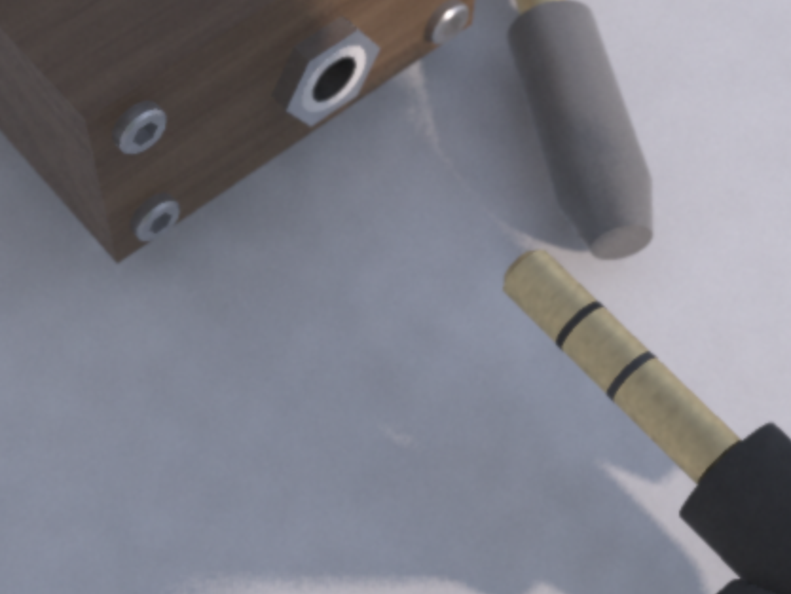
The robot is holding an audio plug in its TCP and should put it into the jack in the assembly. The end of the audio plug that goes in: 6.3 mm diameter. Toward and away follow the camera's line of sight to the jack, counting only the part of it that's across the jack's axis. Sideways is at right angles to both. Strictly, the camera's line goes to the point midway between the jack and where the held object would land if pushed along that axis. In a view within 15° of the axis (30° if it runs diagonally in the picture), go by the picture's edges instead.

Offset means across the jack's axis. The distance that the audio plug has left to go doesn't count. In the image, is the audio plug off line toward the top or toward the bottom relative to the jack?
Toward the bottom
